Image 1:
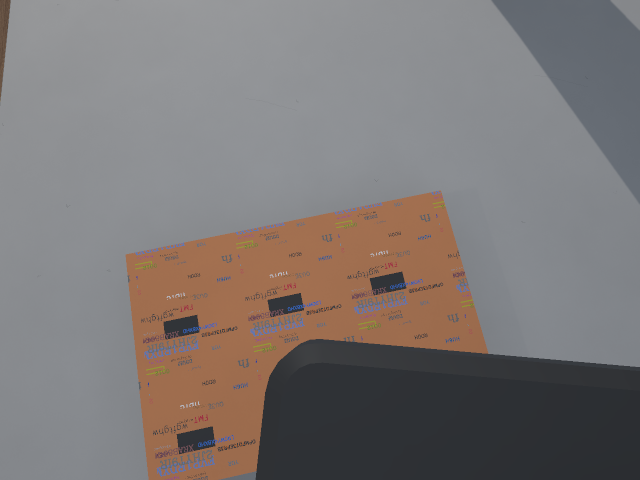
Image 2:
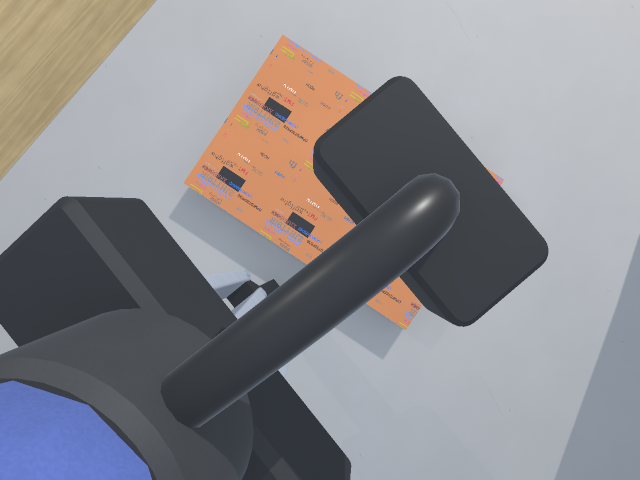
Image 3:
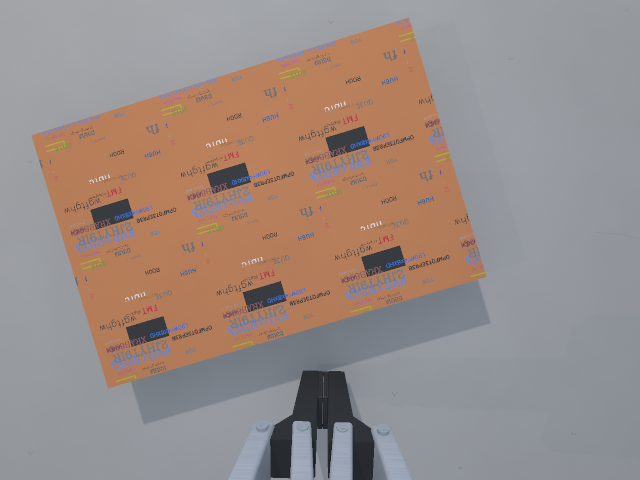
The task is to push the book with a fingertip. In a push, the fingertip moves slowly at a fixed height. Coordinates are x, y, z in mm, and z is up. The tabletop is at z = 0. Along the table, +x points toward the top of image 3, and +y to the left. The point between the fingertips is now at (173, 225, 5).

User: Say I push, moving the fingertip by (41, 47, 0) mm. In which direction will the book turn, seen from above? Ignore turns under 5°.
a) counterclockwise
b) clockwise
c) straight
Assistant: b

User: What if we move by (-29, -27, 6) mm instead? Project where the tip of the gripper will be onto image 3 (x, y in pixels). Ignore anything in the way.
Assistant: (379, 452)
